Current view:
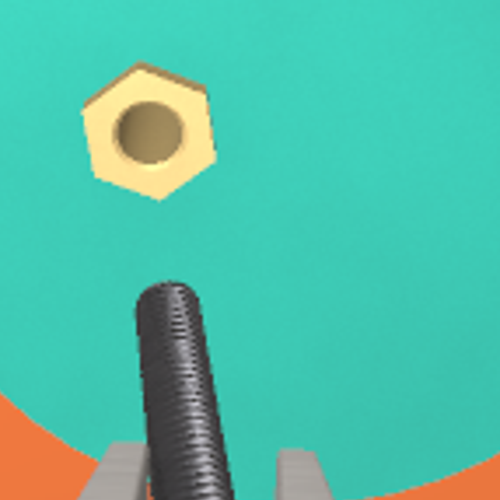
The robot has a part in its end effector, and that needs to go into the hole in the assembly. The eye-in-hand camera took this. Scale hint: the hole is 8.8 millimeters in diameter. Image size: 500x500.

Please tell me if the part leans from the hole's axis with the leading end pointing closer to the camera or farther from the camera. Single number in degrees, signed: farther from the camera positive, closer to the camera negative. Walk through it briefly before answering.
If it were straight, the part would be seen about 30° from end-on
It's seen about 36° from end-on
Its tail end leans 36 - 30 = 6° farther from the camera, so its leading end points closer to the camera
Answer: -6
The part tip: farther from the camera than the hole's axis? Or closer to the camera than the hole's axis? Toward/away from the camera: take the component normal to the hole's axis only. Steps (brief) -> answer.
Leading end at (167, 306), hole at (149, 136)
Gap along the axis ≈ 22.8 mm
Pushed straight in, it lands at (171, 222)
Its miss has a component of 84.6 px farther from the camera
Scale that way ≈ 6.69 px/mm
Offset = 84.6 / 6.69 = 12.6 mm
Answer: farther
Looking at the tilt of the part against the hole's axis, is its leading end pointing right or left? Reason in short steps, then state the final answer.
Leading end at (167, 306)
20 mm back along its center line: (182, 420)
If it were straight, that would be at (162, 405)
The difference has a component of 21.6 px right
At about 9.68 px/mm, that's 21.6 / 9.68 = 2.2 mm
Its tail end leans asin(2.2 / 20) = 6° that way, so its leading end points left
Answer: left
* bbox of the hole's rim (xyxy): [116, 105, 182, 166]
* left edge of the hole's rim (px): (116, 133)
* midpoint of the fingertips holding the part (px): (211, 490)
